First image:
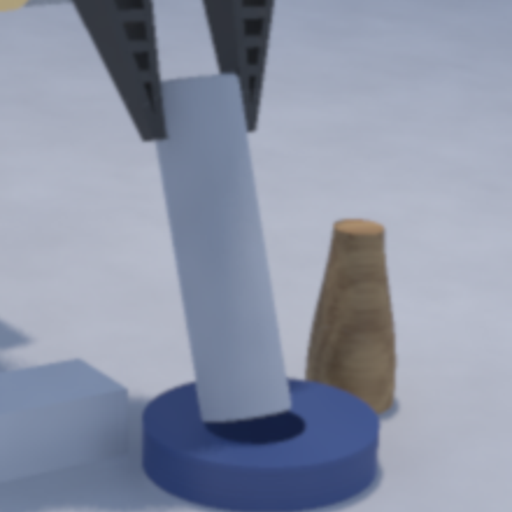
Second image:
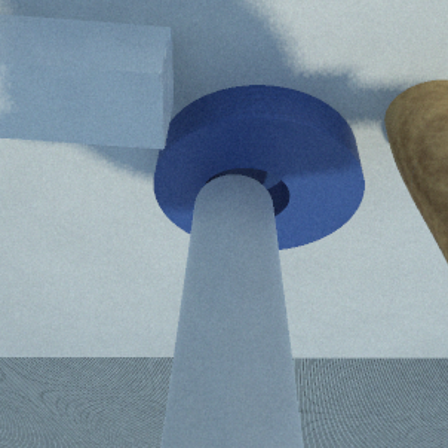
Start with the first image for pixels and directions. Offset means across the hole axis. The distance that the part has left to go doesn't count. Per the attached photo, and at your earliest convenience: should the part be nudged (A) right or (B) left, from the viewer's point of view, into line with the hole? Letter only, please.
A
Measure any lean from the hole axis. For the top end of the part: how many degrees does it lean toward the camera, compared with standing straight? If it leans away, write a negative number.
-17°
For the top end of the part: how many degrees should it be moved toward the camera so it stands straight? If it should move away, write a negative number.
+17°
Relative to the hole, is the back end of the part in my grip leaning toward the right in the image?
No
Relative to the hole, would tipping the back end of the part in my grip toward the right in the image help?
Yes
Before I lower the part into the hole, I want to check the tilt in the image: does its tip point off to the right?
Yes
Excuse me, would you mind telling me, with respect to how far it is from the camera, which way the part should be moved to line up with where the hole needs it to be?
Farther from the camera
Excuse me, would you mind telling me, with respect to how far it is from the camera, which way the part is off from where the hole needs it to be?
Too near the camera
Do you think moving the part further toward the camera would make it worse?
Yes
